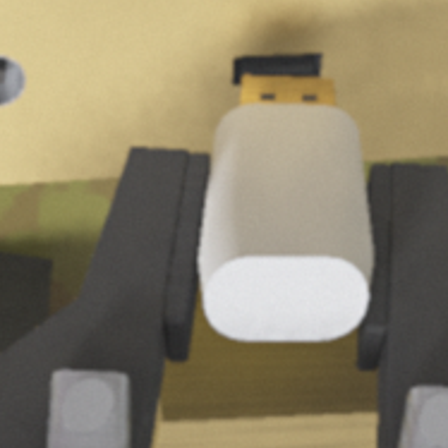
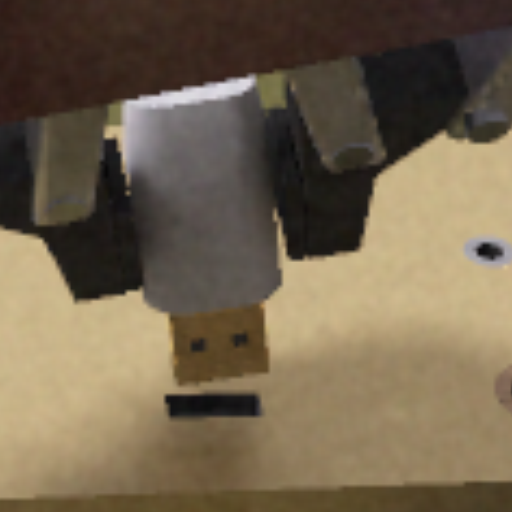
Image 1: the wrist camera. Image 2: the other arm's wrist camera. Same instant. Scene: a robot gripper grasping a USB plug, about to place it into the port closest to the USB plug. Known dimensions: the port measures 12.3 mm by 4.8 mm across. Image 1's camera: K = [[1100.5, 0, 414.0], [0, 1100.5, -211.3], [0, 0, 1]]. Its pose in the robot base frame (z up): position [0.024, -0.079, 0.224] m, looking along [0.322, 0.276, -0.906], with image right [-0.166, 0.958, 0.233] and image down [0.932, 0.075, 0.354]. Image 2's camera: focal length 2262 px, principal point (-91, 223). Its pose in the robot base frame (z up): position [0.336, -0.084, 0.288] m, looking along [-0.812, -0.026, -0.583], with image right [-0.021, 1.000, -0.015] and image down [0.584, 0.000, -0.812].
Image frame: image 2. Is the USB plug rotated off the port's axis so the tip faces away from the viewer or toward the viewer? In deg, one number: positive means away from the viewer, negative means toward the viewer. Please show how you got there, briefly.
If it were straight, the USB plug would be seen about 51° from end-on
It's seen about 57° from end-on
Its tail end leans 57 - 51 = 6° away from the viewer, so its tip points toward the viewer
Final answer: -6
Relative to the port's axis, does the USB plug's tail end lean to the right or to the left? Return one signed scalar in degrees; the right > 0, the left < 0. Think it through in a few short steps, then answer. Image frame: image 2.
Tip at (221, 370)
30 mm back along its center line: (198, 164)
If it were straight, that would be at (237, 178)
The difference has a component of 40.2 px to the left
At about 8.32 px/mm, that's 40.2 / 8.32 = 4.8 mm
Its tail end leans asin(4.8 / 30) = 9° that way, so its tip points to the right
Final answer: -9
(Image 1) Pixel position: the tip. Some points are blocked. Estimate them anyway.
(287, 91)
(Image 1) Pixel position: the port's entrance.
(277, 69)
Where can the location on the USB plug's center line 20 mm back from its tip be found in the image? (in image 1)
(287, 177)
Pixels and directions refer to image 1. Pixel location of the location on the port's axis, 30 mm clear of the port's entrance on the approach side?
(309, 225)
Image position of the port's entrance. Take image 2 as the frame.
(213, 405)
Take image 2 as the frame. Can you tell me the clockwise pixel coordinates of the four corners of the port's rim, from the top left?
(164, 395), (257, 391), (263, 415), (168, 418)
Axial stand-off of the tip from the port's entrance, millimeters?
5.5 mm
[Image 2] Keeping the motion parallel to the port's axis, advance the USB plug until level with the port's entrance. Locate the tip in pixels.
(218, 403)
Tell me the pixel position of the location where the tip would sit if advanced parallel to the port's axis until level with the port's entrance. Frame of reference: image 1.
(282, 67)
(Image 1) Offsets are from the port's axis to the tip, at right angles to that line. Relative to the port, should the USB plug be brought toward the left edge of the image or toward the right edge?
It should be brought toward the left edge.
